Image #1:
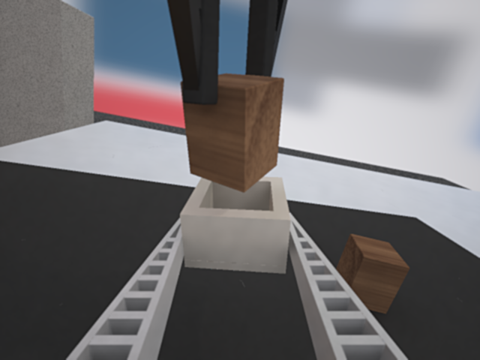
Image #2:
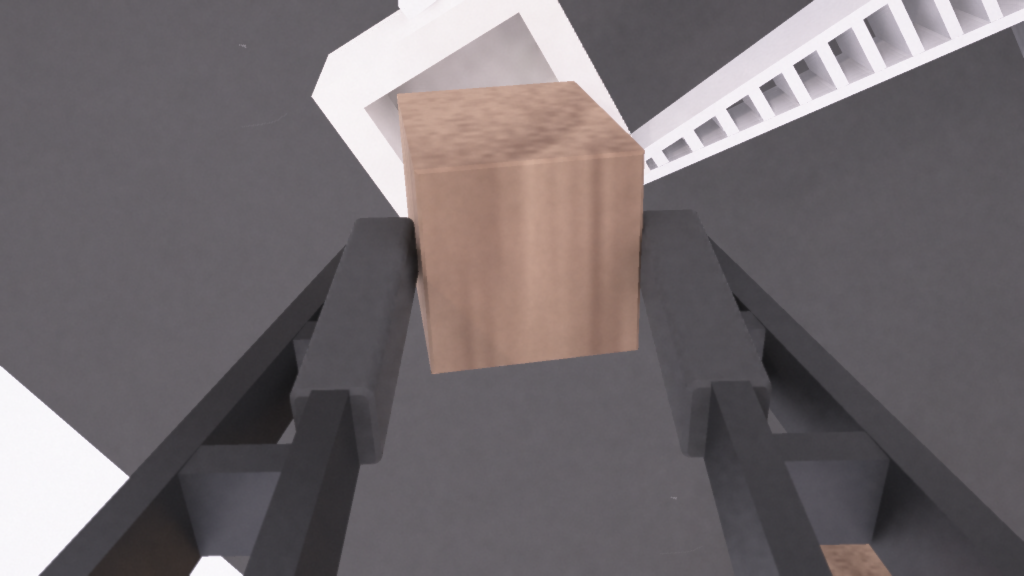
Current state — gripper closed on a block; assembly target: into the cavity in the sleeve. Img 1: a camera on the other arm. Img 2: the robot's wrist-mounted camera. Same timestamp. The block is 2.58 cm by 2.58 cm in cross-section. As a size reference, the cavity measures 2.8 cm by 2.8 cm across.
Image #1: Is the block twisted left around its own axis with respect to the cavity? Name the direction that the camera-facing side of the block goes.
Yes
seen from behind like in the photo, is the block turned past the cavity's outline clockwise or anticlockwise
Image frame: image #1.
clockwise
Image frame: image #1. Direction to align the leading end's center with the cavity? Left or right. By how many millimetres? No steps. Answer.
1.7 mm right
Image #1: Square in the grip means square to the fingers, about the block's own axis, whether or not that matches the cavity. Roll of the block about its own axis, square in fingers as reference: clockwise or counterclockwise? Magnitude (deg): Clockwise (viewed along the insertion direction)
0 degrees
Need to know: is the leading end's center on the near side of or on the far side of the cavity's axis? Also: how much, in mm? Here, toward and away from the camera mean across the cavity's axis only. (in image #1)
1.3 mm to the far side
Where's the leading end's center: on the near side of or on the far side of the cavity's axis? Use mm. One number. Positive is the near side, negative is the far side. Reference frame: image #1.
-1.3
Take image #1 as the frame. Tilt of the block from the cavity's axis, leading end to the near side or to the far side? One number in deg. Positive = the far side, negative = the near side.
7
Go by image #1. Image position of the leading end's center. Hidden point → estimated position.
[234, 170]
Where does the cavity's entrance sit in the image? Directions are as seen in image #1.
[238, 193]
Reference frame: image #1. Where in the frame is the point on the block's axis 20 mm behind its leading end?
[234, 122]
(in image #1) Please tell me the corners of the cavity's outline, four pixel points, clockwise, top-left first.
[212, 179], [270, 181], [273, 211], [198, 207]
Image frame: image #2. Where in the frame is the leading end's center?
[490, 171]
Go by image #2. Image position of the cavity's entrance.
[487, 135]
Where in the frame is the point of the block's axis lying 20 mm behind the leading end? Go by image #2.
[512, 220]
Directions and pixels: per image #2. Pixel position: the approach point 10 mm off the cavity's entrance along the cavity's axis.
[490, 158]
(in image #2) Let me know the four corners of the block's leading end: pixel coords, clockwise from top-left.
[399, 95], [570, 83], [571, 240], [414, 255]
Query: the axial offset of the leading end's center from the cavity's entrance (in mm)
9.9
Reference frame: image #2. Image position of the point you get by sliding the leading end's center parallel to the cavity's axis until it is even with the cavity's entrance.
[487, 148]
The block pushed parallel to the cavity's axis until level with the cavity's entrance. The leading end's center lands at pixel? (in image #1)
[234, 191]
